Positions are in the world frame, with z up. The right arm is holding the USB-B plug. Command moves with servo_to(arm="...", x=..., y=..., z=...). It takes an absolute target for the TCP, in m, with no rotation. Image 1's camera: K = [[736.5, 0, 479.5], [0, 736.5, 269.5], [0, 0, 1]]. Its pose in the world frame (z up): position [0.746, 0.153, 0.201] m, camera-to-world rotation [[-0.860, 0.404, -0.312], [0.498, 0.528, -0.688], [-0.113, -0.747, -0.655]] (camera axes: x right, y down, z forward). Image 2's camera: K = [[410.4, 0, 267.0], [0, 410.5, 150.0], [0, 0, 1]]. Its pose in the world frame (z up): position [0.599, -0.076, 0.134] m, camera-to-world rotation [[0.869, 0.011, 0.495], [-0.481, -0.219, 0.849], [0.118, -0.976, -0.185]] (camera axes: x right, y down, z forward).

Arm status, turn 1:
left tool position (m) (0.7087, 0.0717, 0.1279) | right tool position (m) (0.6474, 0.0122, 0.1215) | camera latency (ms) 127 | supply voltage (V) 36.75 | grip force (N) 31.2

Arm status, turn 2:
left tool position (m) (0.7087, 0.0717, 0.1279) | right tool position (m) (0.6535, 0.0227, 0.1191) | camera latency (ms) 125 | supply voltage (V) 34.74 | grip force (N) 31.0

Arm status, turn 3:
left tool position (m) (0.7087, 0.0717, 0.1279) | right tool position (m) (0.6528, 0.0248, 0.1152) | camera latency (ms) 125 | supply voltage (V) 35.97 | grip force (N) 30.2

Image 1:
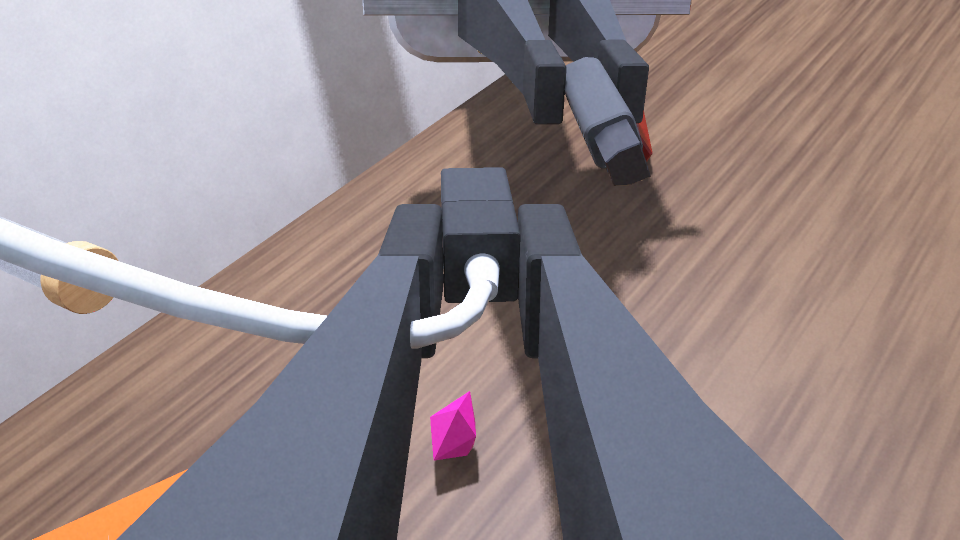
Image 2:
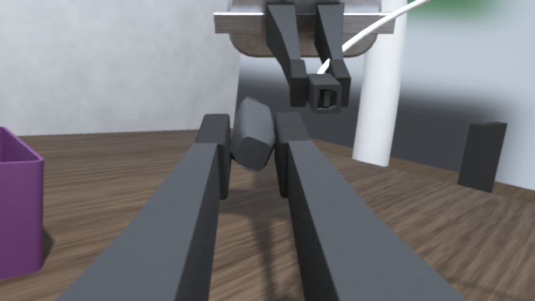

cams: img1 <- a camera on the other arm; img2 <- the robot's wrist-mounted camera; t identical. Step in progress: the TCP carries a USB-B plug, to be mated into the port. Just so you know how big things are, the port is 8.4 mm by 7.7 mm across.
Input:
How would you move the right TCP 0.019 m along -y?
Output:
servo_to(arm="right", x=0.6528, y=0.0058, z=0.1152)

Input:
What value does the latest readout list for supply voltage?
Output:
35.97 V

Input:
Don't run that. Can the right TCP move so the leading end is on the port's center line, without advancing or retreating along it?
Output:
servo_to(arm="right", x=0.6798, y=0.0112, z=0.1191)
